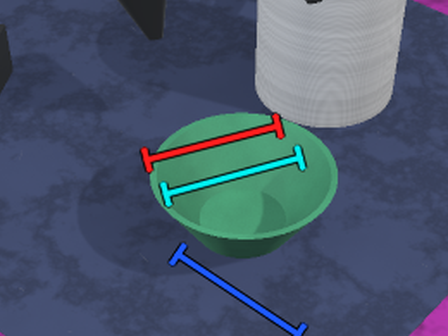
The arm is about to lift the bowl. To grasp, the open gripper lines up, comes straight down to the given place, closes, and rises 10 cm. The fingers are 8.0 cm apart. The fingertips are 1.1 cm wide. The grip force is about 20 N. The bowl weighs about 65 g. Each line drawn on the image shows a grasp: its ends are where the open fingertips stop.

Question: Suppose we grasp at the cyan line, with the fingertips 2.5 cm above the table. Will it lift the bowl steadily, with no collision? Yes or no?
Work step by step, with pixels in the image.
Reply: Open fingertips: [166, 194] and [300, 157]
Way in: a finger hits the bowl at [154, 174].
Answer: No
